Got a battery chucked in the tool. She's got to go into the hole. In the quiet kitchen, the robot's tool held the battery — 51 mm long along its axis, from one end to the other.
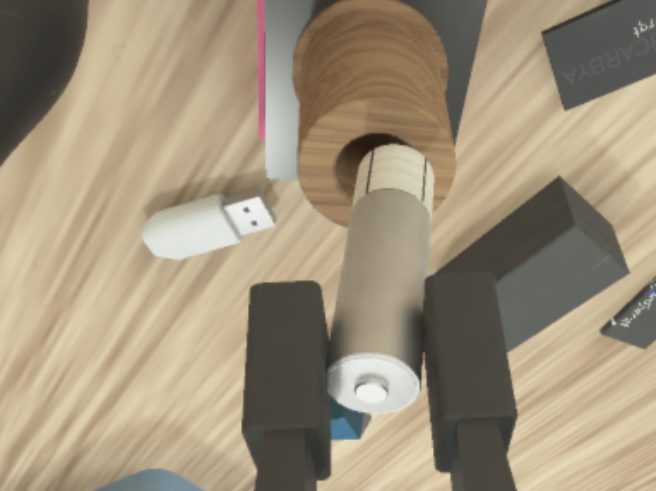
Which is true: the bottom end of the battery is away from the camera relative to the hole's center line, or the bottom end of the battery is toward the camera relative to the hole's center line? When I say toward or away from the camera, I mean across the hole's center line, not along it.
toward

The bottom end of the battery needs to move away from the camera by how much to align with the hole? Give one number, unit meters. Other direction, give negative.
+0.0043

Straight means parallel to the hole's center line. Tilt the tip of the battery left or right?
Left

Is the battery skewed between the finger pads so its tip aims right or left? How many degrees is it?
right, 7 deg
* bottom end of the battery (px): (396, 176)
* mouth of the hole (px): (377, 172)
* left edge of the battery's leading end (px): (358, 176)
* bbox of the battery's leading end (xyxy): [358, 143, 434, 207]
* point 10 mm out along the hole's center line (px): (379, 203)
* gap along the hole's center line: 0.0079 m
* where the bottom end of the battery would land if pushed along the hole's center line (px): (393, 152)
